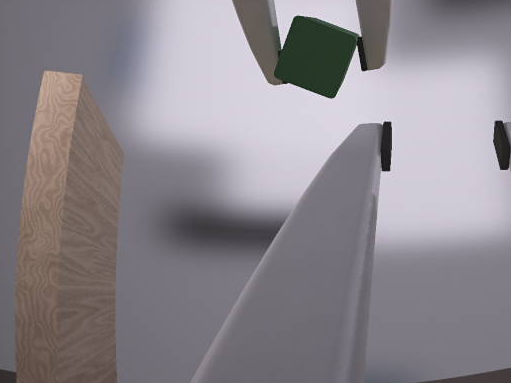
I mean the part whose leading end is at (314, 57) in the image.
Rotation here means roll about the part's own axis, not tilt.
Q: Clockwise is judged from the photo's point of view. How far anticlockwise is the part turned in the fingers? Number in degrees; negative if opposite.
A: -31

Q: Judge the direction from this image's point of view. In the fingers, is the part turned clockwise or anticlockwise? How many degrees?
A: 31° clockwise

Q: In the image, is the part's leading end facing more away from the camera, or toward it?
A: toward

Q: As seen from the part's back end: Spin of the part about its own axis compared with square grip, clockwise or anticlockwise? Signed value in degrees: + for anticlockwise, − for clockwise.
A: 31
